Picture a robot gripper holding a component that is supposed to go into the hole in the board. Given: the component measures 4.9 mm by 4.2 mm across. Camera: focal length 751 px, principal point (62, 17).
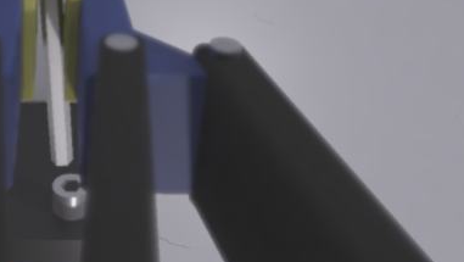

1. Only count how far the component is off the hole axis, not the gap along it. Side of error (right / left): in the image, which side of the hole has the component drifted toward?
Left
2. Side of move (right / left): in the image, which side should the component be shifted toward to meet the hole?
Right
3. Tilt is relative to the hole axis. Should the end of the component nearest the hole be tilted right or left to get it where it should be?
left
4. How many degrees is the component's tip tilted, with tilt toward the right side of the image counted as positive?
3°
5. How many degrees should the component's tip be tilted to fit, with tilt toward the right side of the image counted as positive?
-3°
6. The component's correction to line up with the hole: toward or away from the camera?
Away
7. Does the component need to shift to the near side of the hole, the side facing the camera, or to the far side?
far
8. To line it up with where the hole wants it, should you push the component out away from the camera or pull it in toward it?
Push out
